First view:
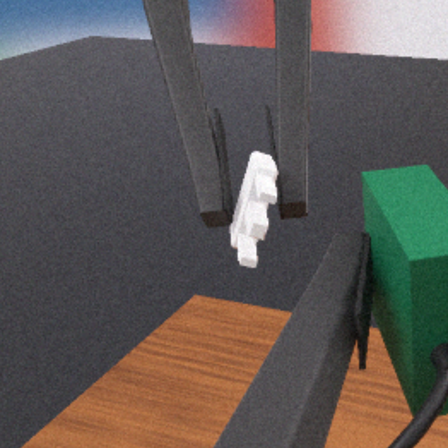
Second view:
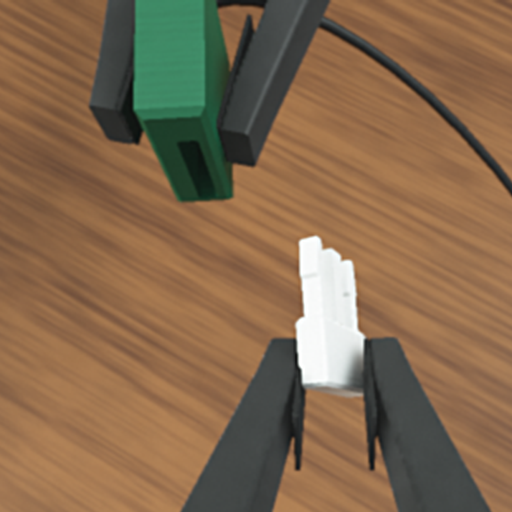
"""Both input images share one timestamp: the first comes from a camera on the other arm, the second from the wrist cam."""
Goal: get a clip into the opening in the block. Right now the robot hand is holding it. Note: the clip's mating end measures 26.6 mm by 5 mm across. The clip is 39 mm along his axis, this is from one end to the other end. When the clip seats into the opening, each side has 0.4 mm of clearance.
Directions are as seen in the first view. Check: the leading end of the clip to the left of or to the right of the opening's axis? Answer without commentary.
Left

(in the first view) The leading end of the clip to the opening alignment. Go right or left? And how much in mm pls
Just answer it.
Right, 34 mm

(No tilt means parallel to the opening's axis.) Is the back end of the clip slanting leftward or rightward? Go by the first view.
It slants leftward.

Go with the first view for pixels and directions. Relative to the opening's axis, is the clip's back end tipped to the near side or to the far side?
Far side

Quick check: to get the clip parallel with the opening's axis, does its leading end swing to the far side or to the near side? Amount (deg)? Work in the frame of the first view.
Far side, 5.7°

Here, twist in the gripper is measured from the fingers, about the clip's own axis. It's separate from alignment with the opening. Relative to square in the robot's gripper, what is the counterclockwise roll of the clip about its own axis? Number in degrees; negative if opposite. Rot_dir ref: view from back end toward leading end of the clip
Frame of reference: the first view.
24.2

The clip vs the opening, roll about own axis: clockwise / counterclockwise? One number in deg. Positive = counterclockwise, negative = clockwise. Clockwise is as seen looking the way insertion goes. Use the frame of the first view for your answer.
24.3
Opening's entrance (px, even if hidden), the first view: [390, 250]
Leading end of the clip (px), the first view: [258, 230]
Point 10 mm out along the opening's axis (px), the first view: [382, 234]
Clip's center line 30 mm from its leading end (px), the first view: [252, 201]
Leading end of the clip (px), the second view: [327, 252]
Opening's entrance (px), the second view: [198, 171]
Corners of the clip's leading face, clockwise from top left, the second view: [299, 241], [316, 236], [352, 262], [336, 266]
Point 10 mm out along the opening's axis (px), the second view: [199, 203]
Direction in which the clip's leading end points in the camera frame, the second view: [-0.07, -0.99, 0.12]
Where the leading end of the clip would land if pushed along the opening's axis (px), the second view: [322, 167]
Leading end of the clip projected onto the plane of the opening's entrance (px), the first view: [264, 273]
